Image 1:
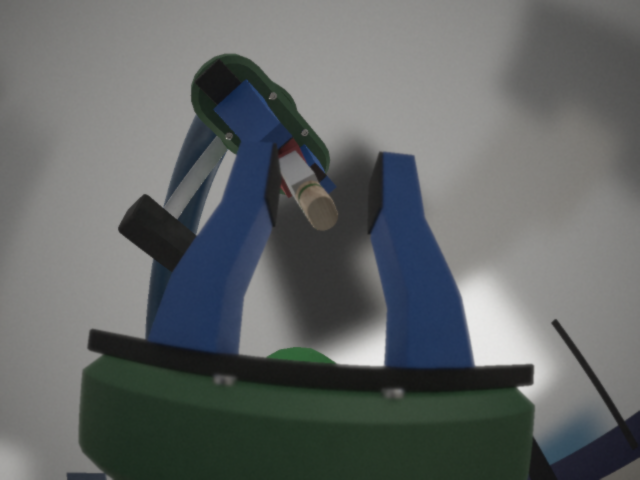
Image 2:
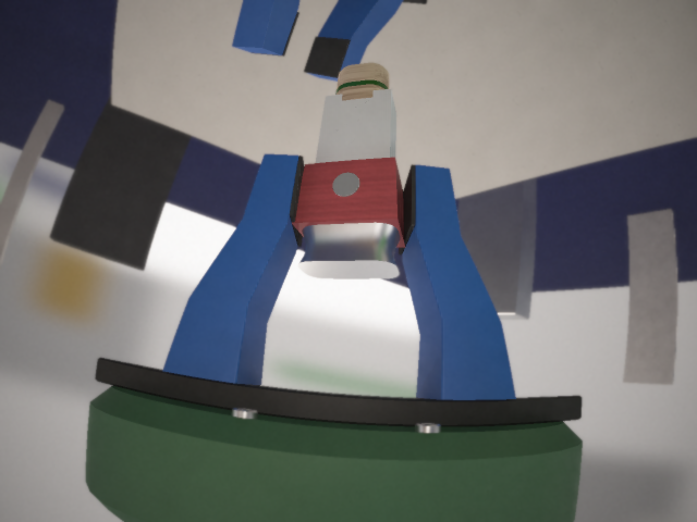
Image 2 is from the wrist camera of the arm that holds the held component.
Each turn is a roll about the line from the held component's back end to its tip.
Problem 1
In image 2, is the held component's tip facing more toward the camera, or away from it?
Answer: away
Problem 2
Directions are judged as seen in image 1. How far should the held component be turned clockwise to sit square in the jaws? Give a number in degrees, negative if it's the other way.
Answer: -15
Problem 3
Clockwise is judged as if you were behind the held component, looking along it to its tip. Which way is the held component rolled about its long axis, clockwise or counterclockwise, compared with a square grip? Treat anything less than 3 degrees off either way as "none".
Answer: counterclockwise
